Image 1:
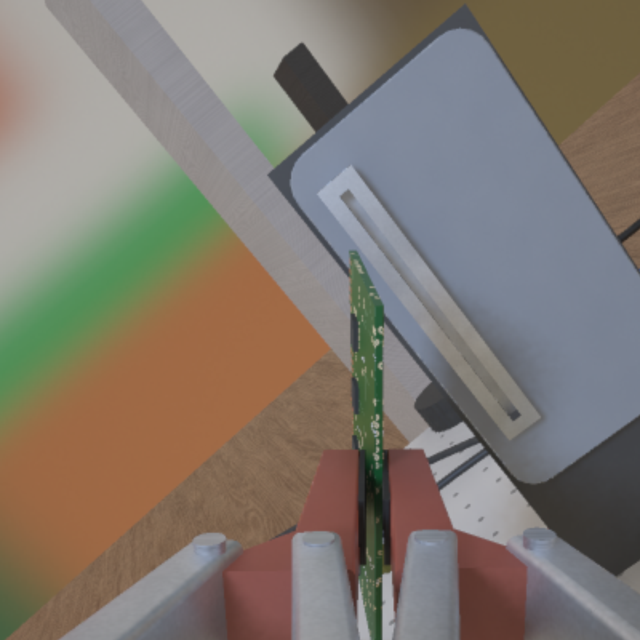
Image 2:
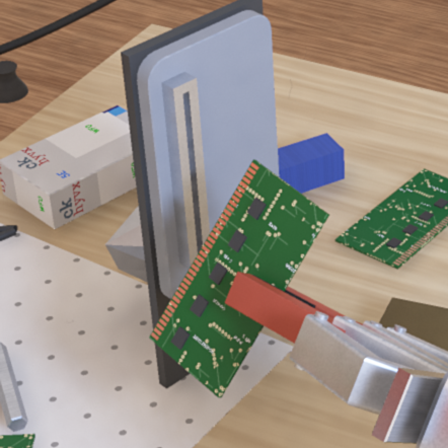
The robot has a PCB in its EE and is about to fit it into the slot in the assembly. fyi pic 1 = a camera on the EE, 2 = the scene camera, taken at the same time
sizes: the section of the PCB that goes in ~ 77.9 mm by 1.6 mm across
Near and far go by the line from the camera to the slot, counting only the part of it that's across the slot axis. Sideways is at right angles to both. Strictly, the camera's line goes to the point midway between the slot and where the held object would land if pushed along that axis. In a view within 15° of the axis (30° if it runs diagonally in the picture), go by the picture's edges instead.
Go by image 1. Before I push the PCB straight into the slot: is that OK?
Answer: No. Tilt the PCB's rear end 5° left and 7° up in the image, pivoting on its leading end. Twist it 38° counterclockwise, as seen from its rear end. Move the PCB 23.1 mm right and 17.3 mm up in the image. Then guide it straight in.
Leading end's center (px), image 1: (355, 417)
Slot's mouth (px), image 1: (435, 311)
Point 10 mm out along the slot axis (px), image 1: (440, 319)
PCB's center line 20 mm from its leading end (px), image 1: (365, 457)
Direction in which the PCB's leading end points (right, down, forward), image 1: [-0.14, -0.46, 0.88]
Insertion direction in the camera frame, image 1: [-0.05, -0.35, 0.94]
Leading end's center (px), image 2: (201, 248)
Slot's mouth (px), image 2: (193, 177)
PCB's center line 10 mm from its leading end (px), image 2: (219, 263)
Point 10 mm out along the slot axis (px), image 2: (210, 187)
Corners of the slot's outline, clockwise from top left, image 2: (182, 94), (189, 91), (203, 253), (197, 257)
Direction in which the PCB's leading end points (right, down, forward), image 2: [-0.76, -0.49, 0.44]
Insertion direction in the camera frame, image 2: [-0.77, -0.36, 0.52]
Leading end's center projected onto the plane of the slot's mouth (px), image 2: (135, 207)
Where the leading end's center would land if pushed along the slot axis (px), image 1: (351, 374)
